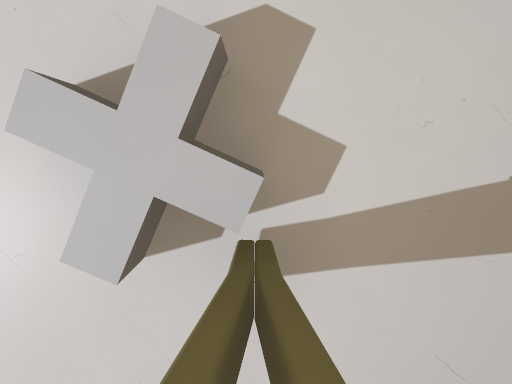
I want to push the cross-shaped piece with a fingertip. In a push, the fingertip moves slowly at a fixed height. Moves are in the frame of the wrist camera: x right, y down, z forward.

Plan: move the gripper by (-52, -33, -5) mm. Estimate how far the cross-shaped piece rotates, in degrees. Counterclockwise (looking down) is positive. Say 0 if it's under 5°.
-23

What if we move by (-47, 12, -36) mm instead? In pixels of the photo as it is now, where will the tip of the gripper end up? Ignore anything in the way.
(92, 331)
